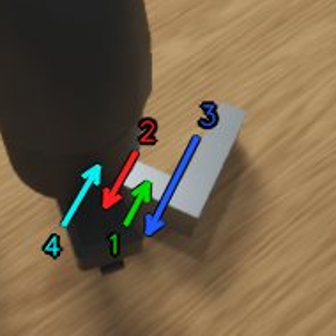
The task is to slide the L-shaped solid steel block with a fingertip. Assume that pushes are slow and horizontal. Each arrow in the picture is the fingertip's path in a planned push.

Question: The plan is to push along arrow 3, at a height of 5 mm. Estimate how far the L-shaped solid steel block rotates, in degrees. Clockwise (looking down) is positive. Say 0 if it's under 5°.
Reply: 0
